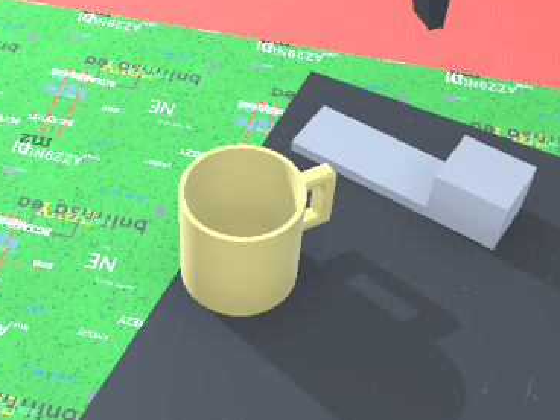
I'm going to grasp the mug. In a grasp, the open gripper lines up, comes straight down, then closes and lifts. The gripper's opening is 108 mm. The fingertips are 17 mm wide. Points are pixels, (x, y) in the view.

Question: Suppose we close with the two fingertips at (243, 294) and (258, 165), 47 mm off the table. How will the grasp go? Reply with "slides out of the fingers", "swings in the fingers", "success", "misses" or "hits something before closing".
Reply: success
